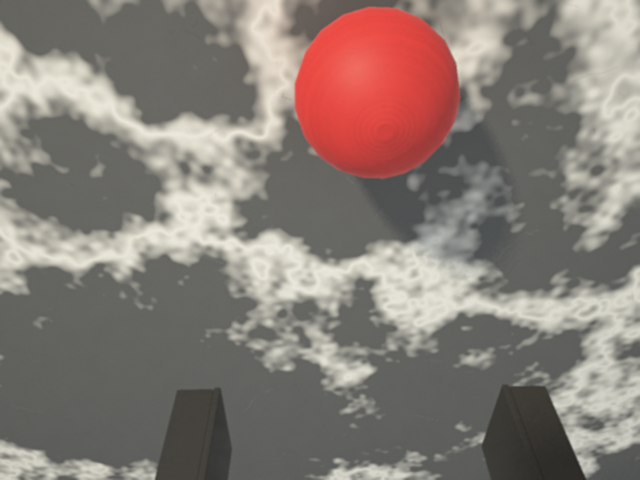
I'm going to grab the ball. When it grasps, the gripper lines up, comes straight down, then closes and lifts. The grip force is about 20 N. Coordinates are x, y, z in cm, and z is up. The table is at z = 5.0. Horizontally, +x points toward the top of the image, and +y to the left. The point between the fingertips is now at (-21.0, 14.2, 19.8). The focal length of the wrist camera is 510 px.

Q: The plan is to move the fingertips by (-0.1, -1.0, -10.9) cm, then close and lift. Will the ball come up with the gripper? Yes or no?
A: No

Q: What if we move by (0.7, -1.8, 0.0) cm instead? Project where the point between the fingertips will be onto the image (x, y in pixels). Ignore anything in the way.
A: (442, 397)

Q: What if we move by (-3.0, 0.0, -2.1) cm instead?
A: (349, 413)
